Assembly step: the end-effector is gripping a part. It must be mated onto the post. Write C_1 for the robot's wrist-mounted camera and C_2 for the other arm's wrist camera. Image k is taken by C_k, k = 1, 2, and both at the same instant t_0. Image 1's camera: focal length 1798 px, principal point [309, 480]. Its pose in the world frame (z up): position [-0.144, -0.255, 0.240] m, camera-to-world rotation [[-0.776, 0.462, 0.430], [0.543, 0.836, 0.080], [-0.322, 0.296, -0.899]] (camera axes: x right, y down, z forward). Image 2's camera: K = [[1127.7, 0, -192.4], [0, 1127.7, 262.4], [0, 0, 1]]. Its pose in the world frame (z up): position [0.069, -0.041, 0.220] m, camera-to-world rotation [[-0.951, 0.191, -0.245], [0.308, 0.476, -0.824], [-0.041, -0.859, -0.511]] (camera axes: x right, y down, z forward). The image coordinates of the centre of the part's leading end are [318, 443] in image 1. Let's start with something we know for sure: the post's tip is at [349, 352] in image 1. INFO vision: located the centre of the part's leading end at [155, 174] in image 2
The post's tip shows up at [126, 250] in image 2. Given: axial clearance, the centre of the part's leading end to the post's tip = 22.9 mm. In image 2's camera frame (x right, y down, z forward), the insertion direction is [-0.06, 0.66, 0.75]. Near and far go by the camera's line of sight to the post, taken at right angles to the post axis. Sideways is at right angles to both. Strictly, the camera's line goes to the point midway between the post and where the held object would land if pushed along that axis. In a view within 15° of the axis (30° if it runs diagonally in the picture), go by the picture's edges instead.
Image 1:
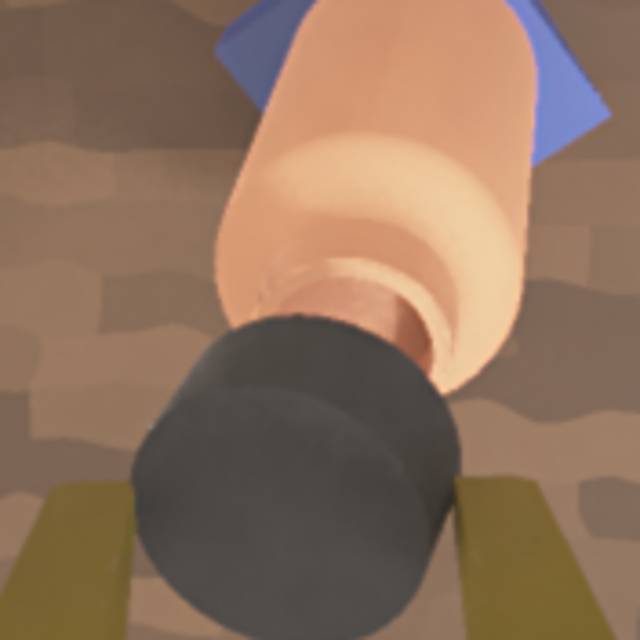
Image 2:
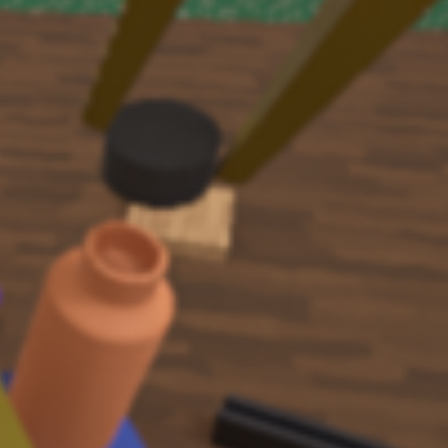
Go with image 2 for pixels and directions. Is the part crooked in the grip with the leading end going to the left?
No

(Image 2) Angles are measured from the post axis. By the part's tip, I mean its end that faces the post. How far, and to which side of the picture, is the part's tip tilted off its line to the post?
8.4° to the right

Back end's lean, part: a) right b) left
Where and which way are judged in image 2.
b

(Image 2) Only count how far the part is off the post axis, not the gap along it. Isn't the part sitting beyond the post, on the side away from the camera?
Yes

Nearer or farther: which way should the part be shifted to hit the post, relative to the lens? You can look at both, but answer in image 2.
Nearer
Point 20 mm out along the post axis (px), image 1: [323, 461]
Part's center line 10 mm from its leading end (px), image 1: [285, 505]
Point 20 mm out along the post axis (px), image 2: [149, 193]
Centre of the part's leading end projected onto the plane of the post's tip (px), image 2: [129, 240]
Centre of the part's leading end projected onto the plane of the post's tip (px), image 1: [348, 318]

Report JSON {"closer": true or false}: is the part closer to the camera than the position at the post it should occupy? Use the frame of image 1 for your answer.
{"closer": true}

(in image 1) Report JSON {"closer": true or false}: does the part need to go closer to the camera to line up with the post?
{"closer": false}
